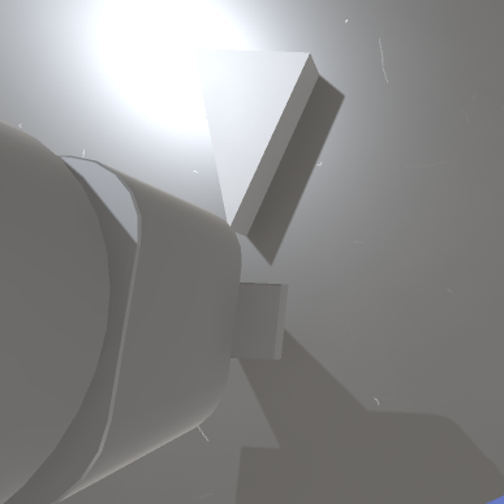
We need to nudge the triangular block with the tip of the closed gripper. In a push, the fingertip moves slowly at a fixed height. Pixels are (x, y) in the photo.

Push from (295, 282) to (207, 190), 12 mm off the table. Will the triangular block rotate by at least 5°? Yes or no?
Yes
